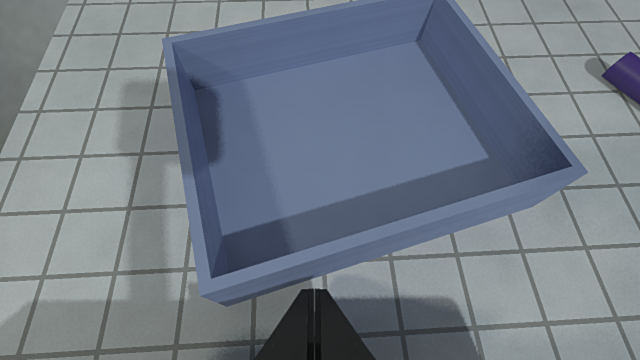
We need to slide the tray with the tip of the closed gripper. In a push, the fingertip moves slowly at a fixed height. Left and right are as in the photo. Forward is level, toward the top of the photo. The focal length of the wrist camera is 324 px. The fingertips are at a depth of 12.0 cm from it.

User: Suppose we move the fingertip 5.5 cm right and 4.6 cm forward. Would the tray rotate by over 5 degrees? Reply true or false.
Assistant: true

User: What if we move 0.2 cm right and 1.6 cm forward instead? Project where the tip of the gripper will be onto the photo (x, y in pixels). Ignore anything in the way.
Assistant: (319, 262)
